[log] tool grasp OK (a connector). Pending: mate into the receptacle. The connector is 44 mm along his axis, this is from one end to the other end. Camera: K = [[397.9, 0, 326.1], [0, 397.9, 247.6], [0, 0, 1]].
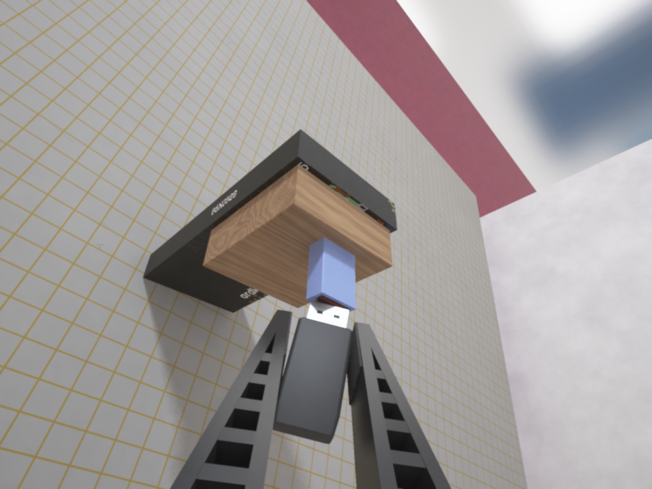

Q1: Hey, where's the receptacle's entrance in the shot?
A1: (331, 304)
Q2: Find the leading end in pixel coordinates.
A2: (329, 308)
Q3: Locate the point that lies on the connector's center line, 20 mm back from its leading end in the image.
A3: (318, 357)
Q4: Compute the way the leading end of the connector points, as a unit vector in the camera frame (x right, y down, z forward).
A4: [0.18, -0.71, 0.68]
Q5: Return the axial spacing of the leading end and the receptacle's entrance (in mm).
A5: 1.6
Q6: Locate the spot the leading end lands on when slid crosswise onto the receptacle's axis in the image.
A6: (331, 308)
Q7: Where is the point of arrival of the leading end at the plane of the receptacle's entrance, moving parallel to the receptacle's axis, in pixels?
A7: (329, 304)
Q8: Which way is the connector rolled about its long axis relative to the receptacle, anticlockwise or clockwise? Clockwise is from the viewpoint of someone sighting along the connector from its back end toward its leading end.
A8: anticlockwise
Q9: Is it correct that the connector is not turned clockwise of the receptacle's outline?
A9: Yes
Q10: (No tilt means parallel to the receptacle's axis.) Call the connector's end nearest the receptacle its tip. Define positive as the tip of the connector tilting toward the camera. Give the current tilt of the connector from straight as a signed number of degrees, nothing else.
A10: -9.1
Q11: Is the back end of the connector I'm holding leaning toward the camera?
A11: Yes.
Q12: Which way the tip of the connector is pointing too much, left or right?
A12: It points too much to the right.
